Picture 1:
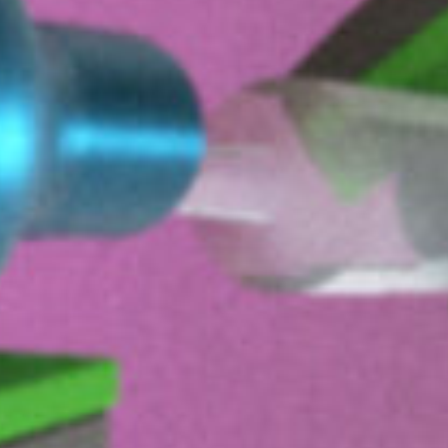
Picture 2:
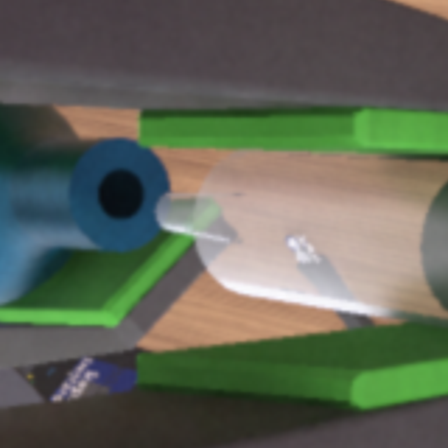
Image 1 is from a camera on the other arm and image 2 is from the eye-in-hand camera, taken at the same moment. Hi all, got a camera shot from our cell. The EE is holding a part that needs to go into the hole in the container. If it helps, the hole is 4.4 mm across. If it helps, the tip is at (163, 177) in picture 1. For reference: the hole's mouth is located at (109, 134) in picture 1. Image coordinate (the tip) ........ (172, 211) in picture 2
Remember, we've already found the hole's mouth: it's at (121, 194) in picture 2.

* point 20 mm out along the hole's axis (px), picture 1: (280, 144)
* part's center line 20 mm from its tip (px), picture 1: (332, 187)
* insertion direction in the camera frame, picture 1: [-0.51, -0.06, -0.86]
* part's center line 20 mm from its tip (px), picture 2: (304, 225)
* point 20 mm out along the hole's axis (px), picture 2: (246, 197)
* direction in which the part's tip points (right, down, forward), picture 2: [-0.61, -0.04, 0.79]
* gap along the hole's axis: 6.3 mm
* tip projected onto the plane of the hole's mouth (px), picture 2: (136, 209)
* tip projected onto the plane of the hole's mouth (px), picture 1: (105, 176)
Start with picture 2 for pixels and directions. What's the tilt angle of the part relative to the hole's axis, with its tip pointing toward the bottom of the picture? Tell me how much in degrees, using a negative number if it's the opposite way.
-2
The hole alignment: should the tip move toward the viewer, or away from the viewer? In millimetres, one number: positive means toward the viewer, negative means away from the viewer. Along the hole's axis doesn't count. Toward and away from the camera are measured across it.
1.5
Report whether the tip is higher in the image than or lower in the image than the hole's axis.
lower
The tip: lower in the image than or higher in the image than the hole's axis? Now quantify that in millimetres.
1.3 mm lower
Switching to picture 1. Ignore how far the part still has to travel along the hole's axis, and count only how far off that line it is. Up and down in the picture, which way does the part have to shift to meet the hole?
Up
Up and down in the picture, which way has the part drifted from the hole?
Down
